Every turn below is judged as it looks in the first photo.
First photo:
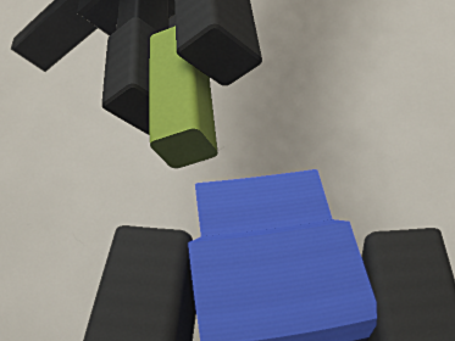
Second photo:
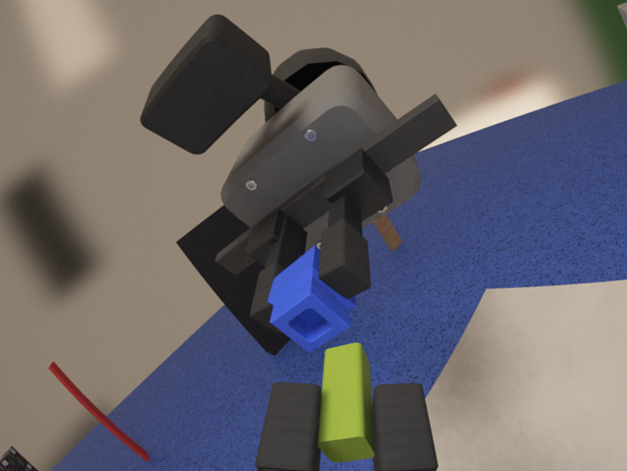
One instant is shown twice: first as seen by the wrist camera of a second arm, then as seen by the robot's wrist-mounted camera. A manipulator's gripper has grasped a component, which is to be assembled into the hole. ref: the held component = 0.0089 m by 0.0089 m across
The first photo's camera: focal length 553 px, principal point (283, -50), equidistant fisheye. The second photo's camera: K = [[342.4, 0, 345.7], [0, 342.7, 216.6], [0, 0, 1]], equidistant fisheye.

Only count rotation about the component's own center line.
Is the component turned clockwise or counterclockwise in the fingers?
Clockwise

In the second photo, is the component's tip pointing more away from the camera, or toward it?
Away

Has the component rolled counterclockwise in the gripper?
No
